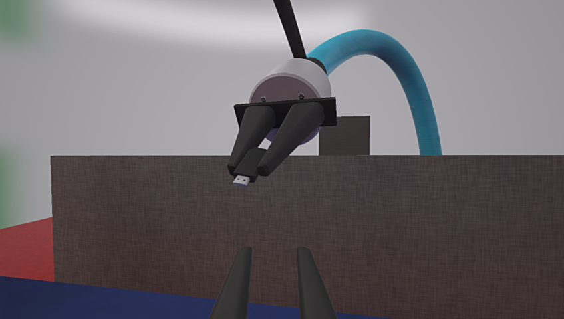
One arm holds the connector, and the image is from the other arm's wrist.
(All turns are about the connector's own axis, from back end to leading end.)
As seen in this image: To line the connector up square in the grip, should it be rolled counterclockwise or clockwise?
counterclockwise
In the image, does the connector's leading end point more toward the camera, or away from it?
toward
